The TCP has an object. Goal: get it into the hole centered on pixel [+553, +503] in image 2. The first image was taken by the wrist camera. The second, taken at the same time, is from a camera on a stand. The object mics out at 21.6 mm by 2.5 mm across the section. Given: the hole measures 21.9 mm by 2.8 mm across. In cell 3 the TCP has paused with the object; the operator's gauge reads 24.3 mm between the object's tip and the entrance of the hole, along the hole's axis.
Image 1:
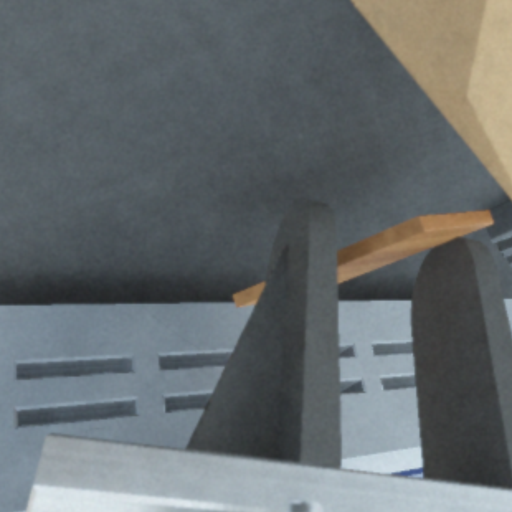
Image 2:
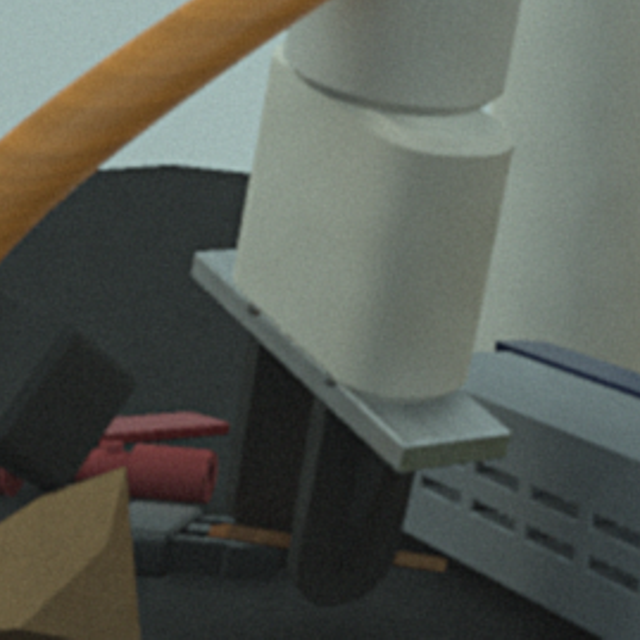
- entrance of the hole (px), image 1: [215, 398]
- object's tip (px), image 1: [274, 294]
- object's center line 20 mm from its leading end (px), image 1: [345, 265]
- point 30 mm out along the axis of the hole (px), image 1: [277, 348]
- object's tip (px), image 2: [433, 565]
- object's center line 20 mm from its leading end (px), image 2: [340, 550]
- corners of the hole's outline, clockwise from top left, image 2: [530, 486], [577, 507], [576, 521], [529, 499]
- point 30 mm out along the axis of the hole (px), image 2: [425, 508]
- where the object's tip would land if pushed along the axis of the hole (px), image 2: [536, 559]
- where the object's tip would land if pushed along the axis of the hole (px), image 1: [227, 338]

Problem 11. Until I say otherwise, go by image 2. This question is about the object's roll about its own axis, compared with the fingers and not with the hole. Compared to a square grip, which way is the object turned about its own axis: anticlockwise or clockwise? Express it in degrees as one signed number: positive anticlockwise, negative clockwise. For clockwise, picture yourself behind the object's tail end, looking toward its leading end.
26.3

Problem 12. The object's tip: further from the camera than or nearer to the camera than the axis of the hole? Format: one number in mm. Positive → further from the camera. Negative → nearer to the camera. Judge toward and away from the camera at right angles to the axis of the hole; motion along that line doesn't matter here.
8

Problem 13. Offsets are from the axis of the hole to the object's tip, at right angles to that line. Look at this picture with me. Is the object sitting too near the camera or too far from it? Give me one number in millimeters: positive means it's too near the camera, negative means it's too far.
-8 mm

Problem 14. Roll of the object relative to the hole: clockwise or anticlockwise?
anticlockwise

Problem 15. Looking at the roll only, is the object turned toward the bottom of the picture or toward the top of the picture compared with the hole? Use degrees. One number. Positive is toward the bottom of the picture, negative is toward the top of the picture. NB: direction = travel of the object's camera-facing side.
-12.1

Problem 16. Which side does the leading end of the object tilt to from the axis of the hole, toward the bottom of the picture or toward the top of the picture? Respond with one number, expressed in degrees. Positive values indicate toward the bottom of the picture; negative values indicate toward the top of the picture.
11.3

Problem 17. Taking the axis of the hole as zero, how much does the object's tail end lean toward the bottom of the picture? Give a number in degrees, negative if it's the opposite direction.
-11.3

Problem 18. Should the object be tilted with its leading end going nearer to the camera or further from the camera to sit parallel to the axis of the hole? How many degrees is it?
11.0° further

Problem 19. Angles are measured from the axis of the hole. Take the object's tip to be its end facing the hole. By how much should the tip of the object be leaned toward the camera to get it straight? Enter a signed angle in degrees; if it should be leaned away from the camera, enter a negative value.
-11.0°

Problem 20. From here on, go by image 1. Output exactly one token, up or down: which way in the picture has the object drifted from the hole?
up

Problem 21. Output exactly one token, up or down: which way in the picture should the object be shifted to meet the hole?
down
